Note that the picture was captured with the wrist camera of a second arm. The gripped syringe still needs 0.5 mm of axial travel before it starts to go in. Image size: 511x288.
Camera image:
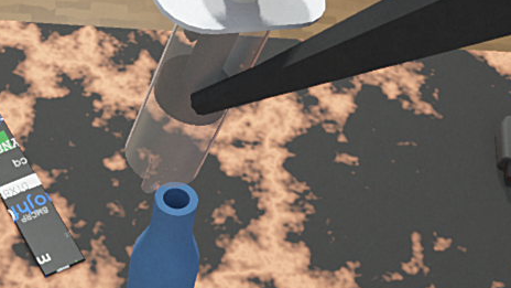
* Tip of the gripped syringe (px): [147, 187]
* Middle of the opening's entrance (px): [176, 198]
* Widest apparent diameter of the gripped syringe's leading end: 14 px
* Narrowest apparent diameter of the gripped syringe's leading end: 10 px
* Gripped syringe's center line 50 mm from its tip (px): [204, 65]
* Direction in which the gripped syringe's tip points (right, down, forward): [-0.18, 0.59, 0.79]
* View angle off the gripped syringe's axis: 43 degrees
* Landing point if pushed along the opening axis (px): [147, 188]
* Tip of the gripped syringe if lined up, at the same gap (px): [176, 197]
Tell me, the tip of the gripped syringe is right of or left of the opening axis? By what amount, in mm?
Left, 8.6 mm
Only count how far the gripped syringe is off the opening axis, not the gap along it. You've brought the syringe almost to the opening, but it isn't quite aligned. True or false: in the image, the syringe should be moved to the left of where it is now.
False
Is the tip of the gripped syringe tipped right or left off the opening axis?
Left
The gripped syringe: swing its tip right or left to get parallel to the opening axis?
Right
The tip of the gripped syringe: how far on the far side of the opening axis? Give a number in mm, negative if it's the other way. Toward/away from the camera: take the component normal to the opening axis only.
1.9
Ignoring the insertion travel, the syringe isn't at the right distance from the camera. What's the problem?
It's too far from the camera.
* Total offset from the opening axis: 8.8 mm
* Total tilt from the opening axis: 11 degrees
